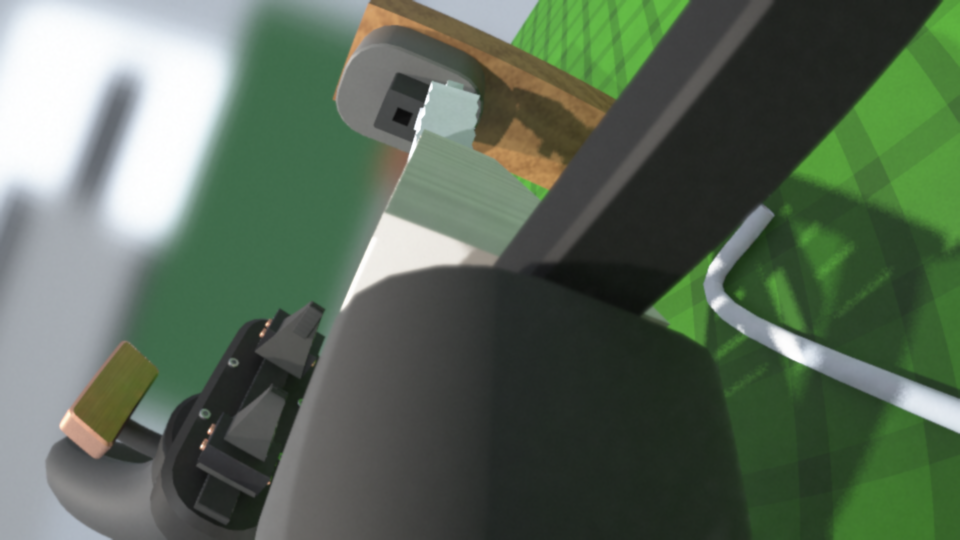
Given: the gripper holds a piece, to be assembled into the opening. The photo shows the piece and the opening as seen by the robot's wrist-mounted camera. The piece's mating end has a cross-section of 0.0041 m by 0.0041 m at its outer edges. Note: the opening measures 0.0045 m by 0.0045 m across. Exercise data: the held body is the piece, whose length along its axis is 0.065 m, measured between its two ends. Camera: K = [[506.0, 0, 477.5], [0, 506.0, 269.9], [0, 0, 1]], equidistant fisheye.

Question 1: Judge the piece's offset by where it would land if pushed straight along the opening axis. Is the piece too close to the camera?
Yes.
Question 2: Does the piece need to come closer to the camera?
No.
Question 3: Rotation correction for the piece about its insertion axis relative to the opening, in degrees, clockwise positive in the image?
+8
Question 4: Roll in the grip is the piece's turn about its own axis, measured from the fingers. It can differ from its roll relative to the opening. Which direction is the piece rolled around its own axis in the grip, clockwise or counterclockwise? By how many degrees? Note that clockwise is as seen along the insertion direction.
8 degrees counterclockwise
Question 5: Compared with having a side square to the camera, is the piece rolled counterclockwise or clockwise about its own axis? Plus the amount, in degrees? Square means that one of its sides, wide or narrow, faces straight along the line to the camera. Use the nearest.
6 degrees clockwise
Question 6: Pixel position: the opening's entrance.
x=402, y=117
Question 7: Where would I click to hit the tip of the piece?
x=453, y=88
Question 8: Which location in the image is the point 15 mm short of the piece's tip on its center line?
x=447, y=117
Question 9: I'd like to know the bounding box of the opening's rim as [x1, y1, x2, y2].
[391, 107, 413, 126]
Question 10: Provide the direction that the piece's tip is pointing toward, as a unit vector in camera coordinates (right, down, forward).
[0.05, -0.72, 0.69]
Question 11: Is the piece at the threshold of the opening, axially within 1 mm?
Yes
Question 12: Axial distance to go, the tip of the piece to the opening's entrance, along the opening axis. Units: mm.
0.2 mm
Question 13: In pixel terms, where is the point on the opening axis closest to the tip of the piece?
x=402, y=117
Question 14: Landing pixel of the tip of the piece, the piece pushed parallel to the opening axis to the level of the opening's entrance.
x=453, y=88
